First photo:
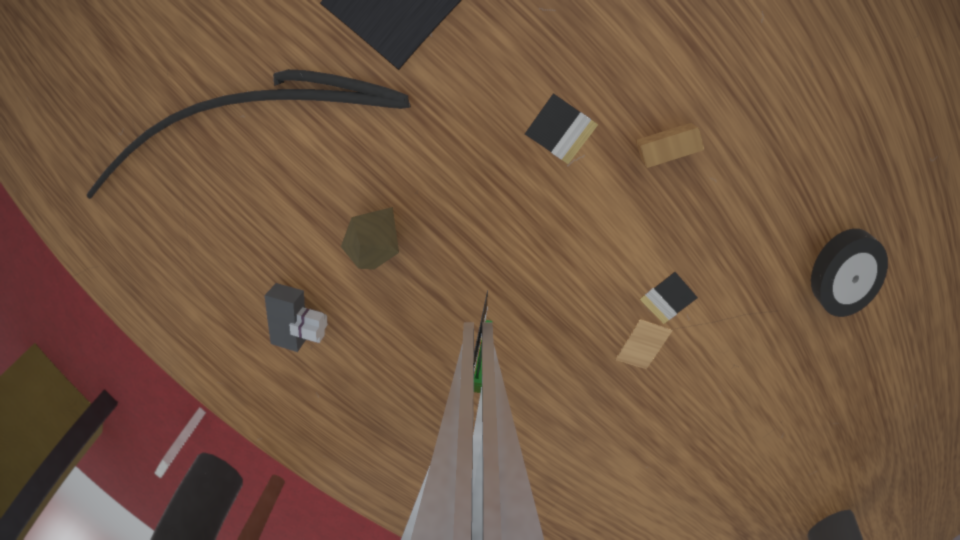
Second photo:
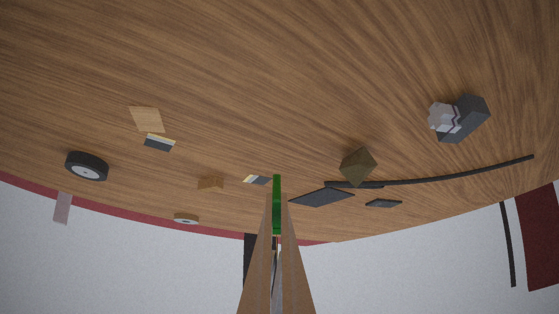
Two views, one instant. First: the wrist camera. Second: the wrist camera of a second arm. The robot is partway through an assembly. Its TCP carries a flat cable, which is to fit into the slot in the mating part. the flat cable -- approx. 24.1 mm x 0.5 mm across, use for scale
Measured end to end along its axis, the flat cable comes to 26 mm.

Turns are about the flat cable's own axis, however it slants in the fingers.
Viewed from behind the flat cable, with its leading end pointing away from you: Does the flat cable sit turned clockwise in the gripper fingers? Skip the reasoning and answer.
yes
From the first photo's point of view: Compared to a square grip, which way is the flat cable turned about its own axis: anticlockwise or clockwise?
clockwise
